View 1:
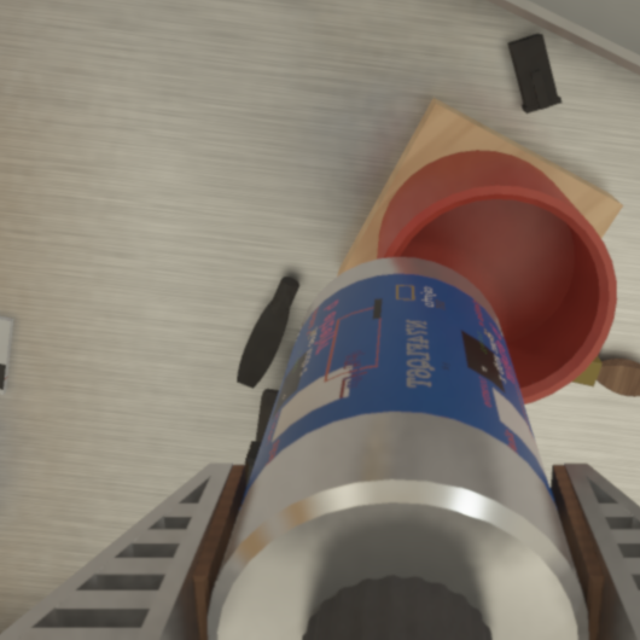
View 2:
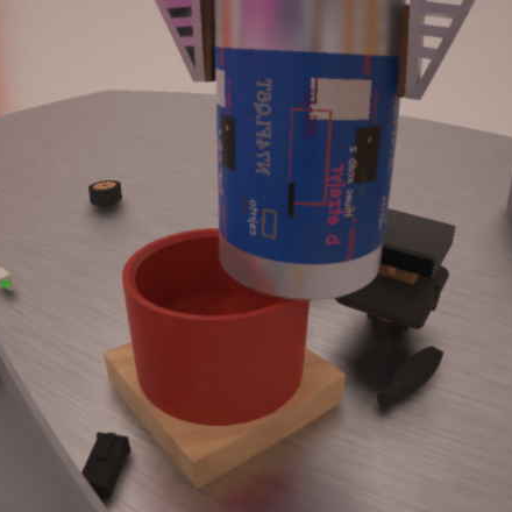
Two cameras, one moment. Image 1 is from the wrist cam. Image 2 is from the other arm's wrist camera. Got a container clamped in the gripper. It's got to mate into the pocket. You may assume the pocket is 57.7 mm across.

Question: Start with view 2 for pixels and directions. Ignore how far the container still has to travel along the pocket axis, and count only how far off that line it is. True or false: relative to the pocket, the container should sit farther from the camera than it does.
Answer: False

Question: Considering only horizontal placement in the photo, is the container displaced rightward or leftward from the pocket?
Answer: It's displaced rightward.

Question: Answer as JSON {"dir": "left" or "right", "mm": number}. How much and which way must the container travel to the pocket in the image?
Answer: {"dir": "left", "mm": 28.8}

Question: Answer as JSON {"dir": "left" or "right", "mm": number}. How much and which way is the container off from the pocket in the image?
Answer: {"dir": "right", "mm": 28.8}
